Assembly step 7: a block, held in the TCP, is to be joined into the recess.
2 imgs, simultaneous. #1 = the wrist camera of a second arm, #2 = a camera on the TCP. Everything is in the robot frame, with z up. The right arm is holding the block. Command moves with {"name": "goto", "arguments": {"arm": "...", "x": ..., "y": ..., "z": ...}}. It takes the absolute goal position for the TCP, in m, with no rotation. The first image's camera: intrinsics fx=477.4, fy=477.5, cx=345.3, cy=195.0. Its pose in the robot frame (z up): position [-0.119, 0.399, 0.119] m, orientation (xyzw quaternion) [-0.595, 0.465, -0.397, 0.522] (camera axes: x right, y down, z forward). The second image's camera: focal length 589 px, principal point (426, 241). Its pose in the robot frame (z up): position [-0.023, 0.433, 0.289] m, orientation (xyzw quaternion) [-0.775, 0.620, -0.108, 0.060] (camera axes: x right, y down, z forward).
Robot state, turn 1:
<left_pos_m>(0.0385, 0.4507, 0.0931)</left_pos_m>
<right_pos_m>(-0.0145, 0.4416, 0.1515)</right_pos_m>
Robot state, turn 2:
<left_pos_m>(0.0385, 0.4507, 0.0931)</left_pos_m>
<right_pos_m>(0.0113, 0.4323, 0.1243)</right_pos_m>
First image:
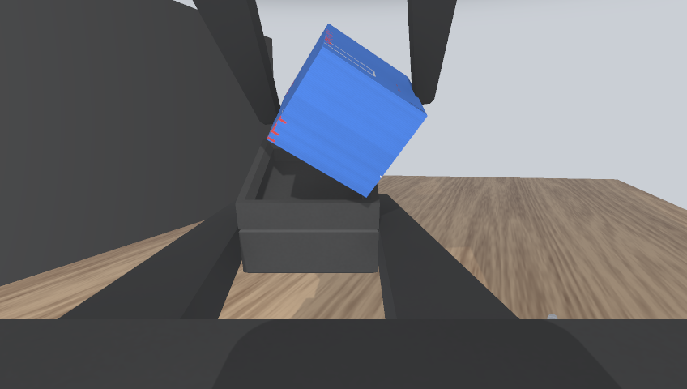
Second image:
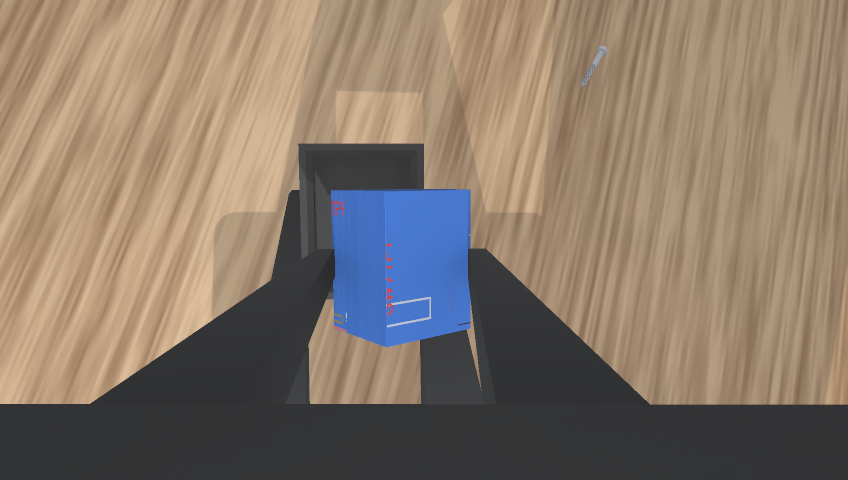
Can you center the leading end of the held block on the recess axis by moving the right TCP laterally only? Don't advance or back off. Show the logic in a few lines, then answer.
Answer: Now at (0.0113, 0.4323, 0.1243)
Move by (0.0077, 0.0054, 0.0031)
x: 0.0113 + 0.0077 = 0.0190
y: 0.4323 + 0.0054 = 0.4377
z: 0.1243 + 0.0031 = 0.1274
Answer: {"name": "goto", "arguments": {"arm": "right", "x": 0.0190, "y": 0.4377, "z": 0.1274}}
